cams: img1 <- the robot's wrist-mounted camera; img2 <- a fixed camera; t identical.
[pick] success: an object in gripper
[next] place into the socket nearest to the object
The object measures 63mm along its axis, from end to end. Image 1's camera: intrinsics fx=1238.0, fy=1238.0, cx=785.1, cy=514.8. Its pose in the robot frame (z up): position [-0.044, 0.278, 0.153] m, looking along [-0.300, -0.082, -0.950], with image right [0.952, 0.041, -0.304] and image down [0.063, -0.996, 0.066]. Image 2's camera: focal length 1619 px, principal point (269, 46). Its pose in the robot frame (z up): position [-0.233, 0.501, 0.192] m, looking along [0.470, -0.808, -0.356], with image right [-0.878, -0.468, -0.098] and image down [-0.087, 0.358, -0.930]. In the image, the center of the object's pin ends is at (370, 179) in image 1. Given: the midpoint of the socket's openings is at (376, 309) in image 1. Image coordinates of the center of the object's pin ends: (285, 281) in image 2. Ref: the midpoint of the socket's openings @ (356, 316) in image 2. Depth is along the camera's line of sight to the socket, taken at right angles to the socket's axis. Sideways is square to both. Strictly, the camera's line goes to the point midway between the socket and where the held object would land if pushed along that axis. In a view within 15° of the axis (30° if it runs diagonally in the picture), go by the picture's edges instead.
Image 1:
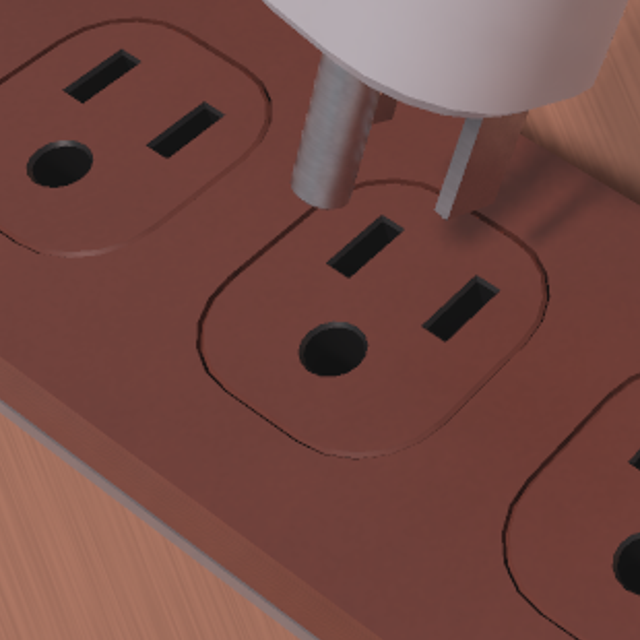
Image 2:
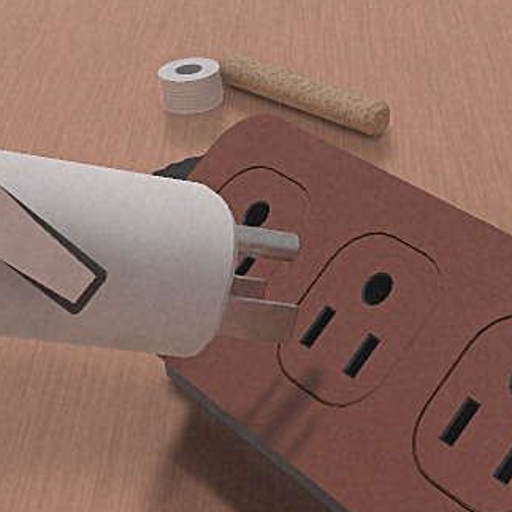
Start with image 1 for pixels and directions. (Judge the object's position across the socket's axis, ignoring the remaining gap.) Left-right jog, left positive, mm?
3 mm

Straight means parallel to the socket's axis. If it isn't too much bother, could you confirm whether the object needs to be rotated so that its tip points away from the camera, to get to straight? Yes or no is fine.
Yes

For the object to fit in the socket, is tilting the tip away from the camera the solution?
Yes

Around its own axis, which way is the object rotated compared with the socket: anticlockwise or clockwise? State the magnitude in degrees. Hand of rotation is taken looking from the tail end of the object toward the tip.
Clockwise, 1°

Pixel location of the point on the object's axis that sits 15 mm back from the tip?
(415, 27)

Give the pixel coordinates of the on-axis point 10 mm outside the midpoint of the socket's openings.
(350, 242)

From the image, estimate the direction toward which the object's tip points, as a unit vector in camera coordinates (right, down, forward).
[-0.45, 0.64, 0.63]

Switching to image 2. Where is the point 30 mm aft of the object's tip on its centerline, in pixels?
(119, 258)

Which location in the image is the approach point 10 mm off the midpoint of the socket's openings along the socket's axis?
(323, 288)

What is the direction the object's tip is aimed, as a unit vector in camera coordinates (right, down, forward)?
[0.87, 0.19, 0.45]

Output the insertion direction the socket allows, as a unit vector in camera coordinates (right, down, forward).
[0.58, 0.57, 0.58]

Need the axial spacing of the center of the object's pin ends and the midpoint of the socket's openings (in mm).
16 mm

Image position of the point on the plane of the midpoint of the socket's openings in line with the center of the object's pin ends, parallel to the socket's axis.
(340, 328)

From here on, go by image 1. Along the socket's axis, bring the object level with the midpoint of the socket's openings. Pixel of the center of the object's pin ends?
(410, 296)

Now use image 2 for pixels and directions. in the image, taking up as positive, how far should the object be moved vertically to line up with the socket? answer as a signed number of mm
+3 mm
